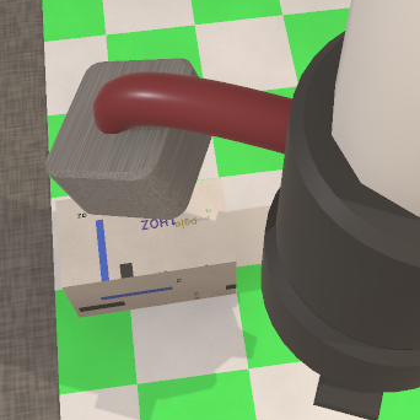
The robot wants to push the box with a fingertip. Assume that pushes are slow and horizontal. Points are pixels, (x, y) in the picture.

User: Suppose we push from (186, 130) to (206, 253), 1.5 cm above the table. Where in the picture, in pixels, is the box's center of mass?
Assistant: (148, 248)

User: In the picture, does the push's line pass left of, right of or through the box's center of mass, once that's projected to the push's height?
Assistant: Right of it

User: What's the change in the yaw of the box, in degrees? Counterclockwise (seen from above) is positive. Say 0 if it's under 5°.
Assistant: -55
